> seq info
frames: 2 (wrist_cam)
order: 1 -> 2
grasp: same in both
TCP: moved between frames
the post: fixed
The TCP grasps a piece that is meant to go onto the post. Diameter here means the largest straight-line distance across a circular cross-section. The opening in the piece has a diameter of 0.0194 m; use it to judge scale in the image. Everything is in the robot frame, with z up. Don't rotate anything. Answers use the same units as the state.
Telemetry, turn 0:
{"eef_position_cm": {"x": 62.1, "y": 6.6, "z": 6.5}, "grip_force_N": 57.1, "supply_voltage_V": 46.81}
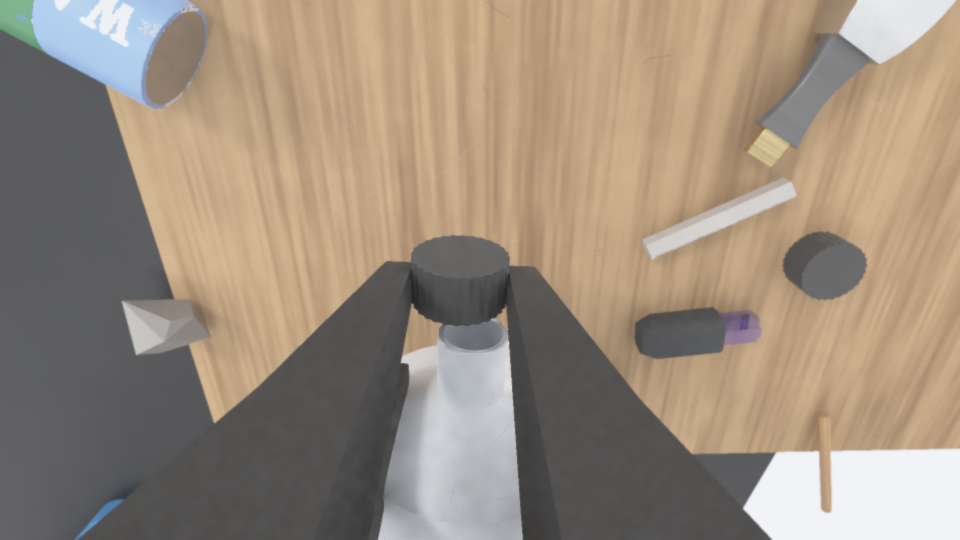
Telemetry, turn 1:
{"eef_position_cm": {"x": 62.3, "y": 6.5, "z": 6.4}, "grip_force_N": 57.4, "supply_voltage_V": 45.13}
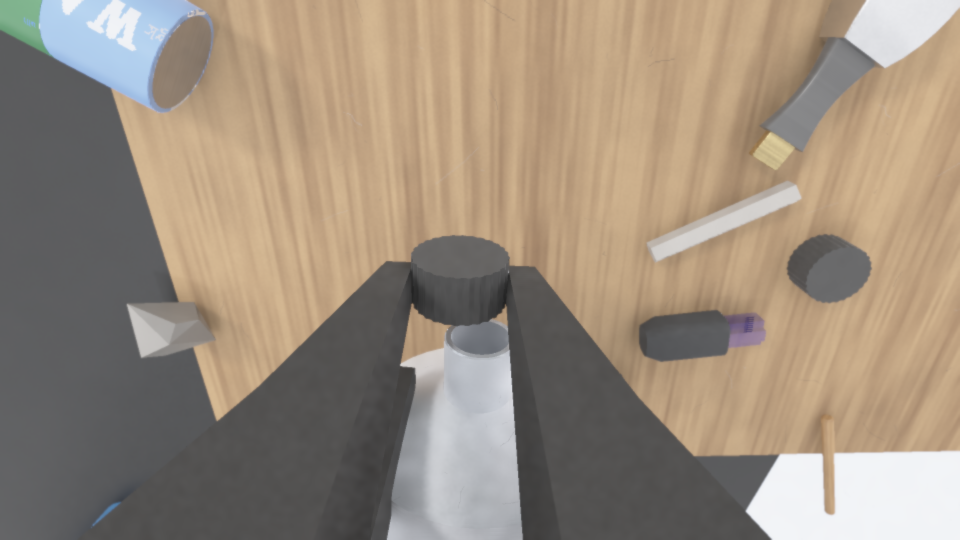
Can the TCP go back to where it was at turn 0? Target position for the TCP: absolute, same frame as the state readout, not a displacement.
{"x": 62.1, "y": 6.6, "z": 6.5}
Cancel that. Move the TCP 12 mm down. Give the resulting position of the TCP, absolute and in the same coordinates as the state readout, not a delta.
{"x": 62.3, "y": 6.5, "z": 5.2}
